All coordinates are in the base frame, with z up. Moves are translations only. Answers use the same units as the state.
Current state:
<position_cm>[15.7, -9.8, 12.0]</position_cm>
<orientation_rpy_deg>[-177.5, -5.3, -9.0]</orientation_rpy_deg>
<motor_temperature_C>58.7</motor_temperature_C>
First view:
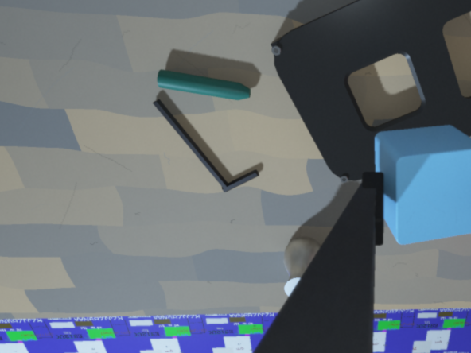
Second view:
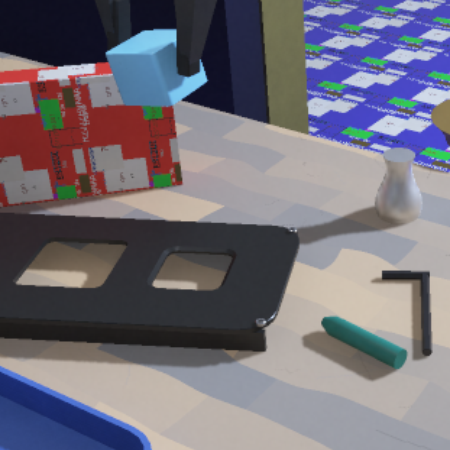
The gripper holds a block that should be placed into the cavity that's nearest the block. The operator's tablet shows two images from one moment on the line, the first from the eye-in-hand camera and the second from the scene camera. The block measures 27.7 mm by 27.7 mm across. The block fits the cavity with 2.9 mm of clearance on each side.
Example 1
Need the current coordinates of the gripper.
[15.7, -9.8, 12.0]

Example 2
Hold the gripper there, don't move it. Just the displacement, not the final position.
[0.0, 0.0, 0.0]
